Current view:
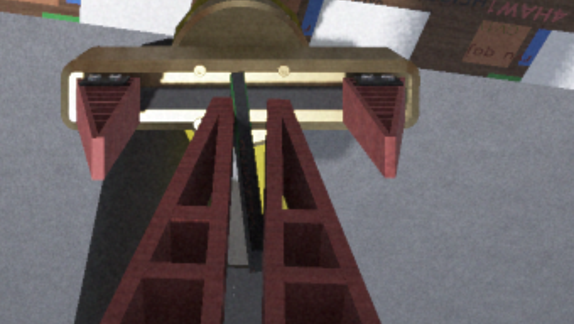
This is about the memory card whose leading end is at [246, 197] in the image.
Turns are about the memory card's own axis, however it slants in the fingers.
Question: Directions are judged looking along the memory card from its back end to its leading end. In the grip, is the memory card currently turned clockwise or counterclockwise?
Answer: counterclockwise
